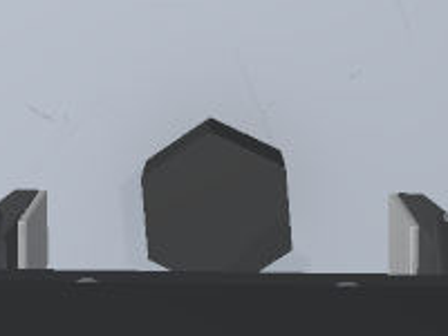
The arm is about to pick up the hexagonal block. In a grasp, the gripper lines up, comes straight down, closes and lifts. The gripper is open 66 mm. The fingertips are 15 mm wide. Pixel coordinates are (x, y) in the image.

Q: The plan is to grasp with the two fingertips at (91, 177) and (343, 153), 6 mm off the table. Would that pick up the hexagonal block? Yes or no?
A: Yes
